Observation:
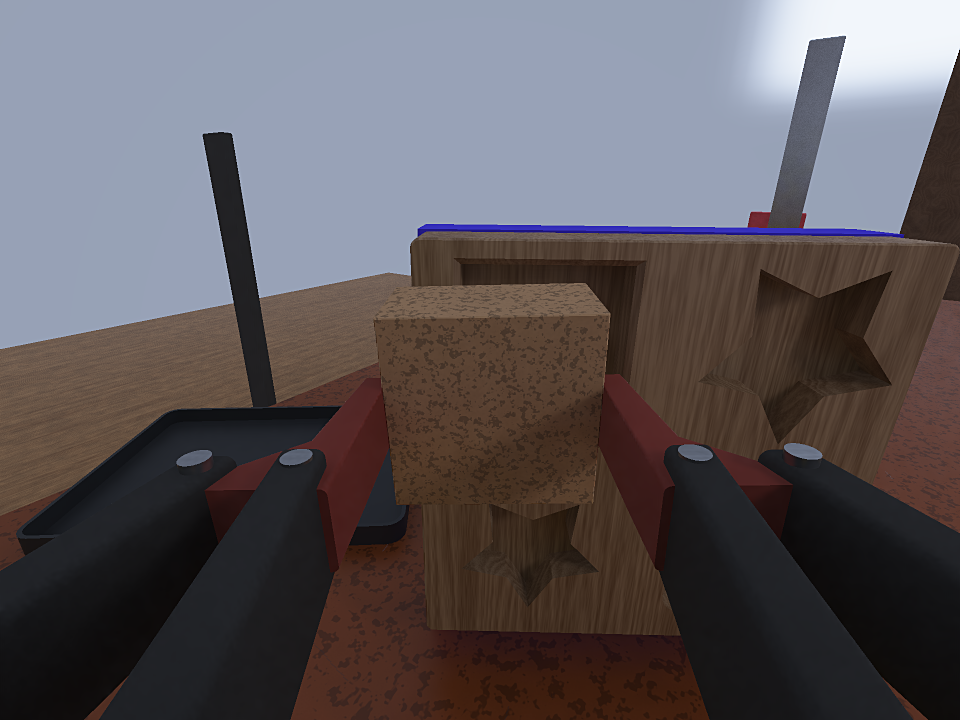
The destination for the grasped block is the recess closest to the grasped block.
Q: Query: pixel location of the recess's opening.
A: (543, 350)
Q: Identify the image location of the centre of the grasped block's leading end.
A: (492, 370)
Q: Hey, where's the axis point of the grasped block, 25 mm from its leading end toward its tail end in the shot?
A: (492, 417)
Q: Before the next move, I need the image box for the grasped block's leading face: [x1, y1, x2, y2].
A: [396, 282, 585, 444]
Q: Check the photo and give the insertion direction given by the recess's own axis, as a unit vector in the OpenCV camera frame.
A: [0.02, -0.35, 0.94]
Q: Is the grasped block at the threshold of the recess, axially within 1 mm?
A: No
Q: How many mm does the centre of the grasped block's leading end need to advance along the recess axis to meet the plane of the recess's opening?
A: 25.2 mm
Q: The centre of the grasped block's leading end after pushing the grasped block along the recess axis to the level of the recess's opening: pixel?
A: (491, 341)
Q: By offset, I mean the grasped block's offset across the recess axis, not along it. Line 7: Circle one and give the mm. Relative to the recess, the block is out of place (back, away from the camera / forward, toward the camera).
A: Forward, toward the camera, 6.3 mm
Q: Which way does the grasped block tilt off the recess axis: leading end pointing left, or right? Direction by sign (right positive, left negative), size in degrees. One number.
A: 0
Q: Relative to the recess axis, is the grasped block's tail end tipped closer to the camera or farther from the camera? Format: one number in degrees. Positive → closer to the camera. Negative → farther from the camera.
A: -3
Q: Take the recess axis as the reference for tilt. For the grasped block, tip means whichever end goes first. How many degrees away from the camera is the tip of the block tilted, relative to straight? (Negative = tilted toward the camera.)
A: -3°
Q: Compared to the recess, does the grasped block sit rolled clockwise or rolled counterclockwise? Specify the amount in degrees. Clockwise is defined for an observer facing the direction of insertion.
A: Counterclockwise, 2°
